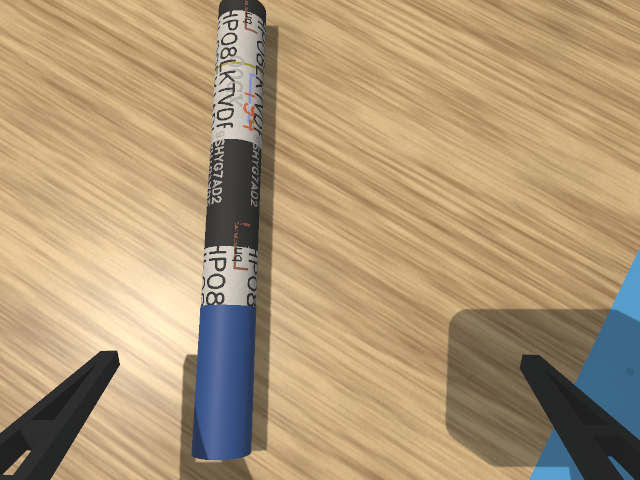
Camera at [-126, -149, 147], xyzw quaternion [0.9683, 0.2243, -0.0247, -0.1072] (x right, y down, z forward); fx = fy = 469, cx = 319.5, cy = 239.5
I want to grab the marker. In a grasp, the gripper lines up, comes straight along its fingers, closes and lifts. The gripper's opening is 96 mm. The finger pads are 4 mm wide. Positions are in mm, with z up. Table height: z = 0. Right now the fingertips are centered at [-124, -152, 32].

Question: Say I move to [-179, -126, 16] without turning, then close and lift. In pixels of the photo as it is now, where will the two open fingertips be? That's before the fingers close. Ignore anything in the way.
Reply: [29, 190] and [355, 193]

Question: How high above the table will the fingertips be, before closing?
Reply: 16 mm

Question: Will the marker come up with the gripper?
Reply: No
